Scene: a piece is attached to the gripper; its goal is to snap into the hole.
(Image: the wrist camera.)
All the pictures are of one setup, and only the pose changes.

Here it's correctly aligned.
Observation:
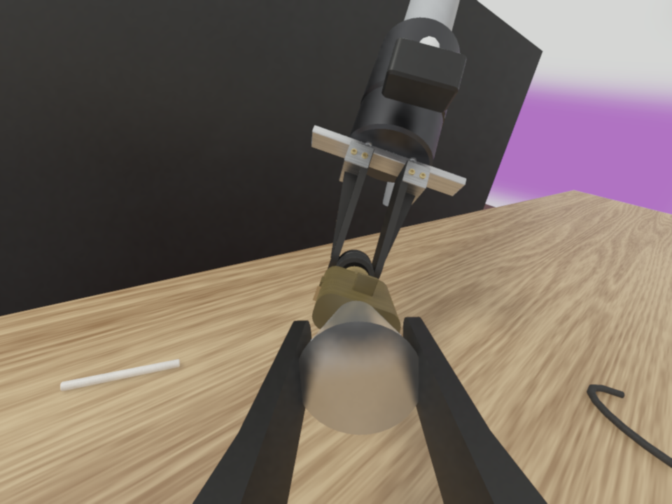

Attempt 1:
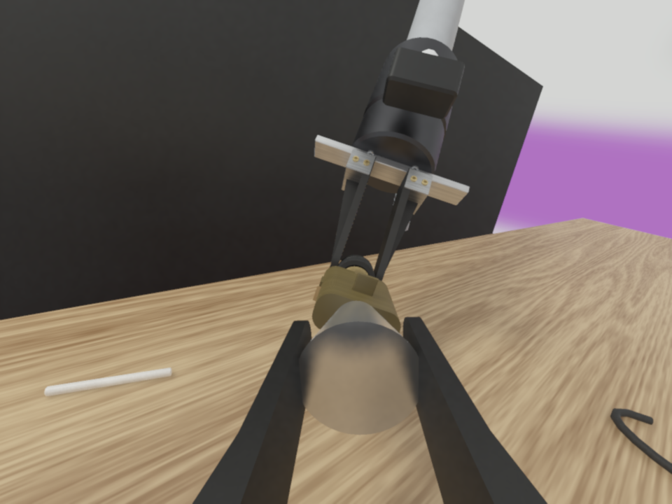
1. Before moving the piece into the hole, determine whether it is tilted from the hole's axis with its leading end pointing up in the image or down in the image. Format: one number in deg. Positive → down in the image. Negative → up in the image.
-5.6
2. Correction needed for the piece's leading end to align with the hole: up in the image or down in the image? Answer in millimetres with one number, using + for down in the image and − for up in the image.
0.0
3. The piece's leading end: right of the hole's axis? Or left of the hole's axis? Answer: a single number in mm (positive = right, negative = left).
0.0

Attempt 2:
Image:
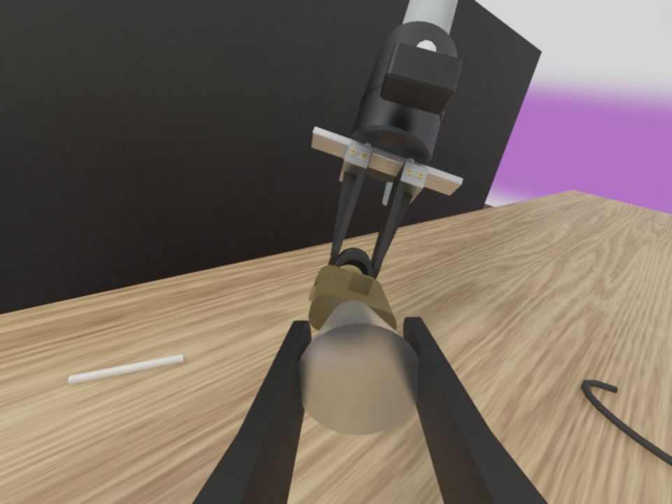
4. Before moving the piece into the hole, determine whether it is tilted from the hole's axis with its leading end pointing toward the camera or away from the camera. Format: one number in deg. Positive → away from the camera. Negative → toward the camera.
-0.8
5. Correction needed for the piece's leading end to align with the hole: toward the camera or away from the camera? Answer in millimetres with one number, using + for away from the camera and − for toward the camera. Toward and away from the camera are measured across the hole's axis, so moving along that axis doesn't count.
0.8
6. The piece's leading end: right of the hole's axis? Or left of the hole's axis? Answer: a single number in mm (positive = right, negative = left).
-3.2

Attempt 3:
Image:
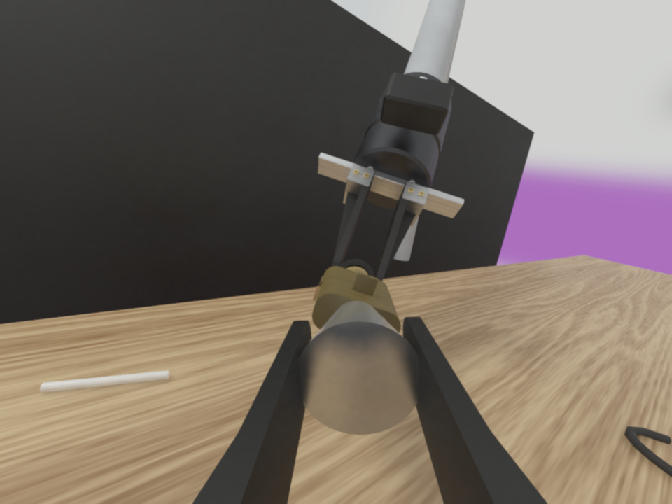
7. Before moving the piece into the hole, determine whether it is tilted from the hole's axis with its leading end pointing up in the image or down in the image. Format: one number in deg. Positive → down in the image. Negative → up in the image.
-13.3
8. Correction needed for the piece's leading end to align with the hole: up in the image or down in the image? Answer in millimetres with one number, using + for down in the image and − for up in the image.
-0.1
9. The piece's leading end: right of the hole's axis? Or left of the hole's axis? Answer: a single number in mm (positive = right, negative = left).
0.1

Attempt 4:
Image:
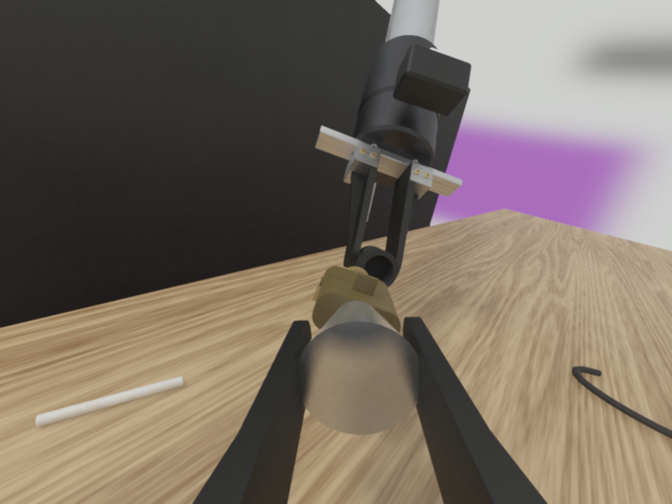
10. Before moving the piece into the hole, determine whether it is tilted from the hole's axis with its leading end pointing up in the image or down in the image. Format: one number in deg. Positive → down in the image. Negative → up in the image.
-4.3
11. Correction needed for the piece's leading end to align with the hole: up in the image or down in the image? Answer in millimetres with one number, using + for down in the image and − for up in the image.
-4.7
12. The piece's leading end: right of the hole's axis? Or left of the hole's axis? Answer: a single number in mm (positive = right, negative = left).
-15.7
